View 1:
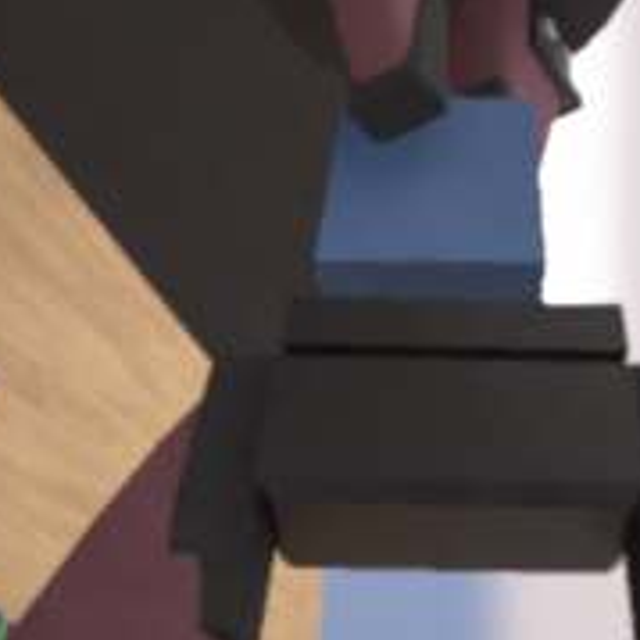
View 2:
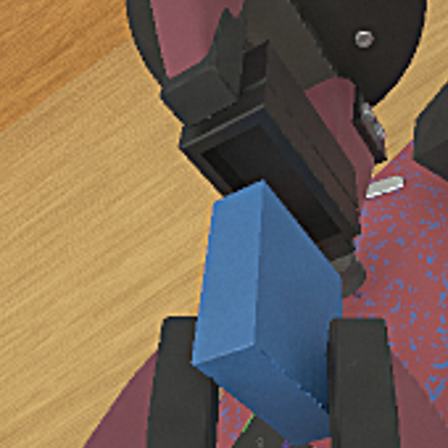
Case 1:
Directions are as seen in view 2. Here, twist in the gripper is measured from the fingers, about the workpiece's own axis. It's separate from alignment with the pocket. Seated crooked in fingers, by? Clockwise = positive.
-31°
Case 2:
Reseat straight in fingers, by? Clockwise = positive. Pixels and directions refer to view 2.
+31°
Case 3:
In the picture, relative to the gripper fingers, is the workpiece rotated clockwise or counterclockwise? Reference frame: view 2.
It's rotated counterclockwise.
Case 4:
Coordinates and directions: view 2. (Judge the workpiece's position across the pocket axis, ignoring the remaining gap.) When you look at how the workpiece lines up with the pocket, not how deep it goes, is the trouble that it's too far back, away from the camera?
Yes
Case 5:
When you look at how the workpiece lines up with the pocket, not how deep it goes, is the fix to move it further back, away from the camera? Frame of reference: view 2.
No
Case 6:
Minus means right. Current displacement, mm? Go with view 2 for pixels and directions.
-1.3 mm
